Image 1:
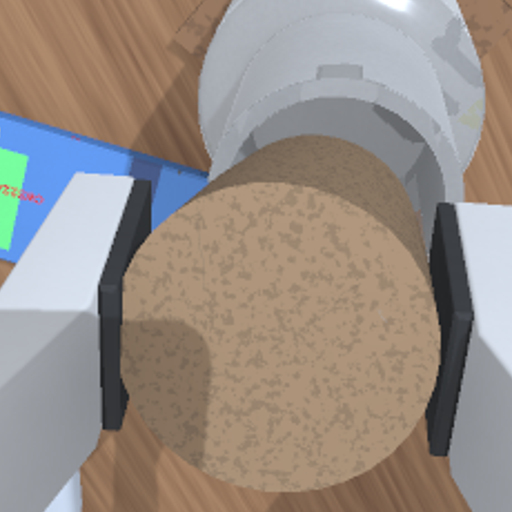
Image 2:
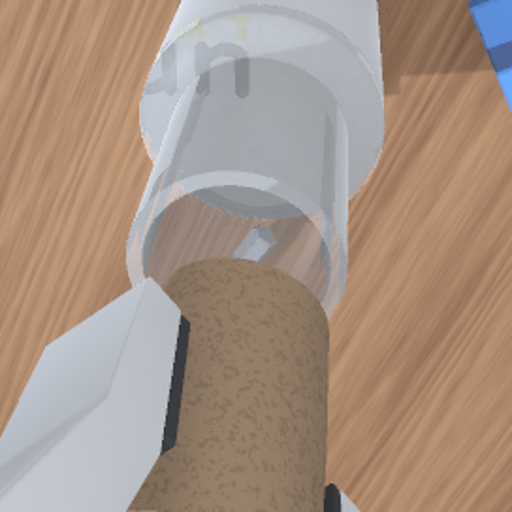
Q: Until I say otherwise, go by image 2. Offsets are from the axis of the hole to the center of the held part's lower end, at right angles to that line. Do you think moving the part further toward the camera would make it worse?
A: No

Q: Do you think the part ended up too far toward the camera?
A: No

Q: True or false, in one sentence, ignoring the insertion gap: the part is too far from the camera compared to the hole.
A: True, it is too far from the camera.

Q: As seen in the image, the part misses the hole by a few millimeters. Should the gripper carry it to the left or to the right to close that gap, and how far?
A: To the left, 1.9 mm

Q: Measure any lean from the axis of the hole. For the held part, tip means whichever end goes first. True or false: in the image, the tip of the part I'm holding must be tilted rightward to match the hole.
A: False

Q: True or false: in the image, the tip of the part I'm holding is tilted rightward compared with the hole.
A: True

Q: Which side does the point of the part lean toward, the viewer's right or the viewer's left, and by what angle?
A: The viewer's right, 2.7°

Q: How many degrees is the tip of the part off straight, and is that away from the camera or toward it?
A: 8.4°, toward the camera
